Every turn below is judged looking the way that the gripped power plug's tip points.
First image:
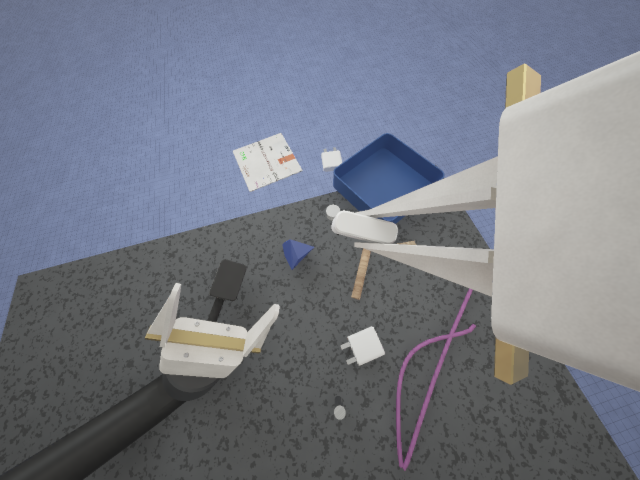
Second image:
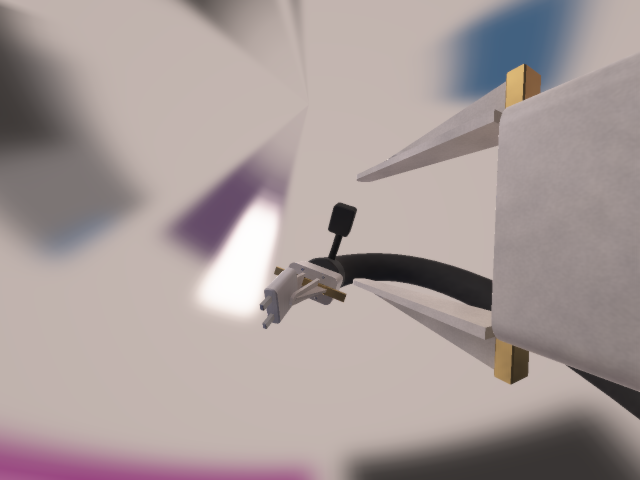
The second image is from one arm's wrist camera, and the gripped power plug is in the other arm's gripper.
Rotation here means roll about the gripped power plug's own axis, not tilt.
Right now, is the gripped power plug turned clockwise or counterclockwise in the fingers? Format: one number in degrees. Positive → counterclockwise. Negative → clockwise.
-12
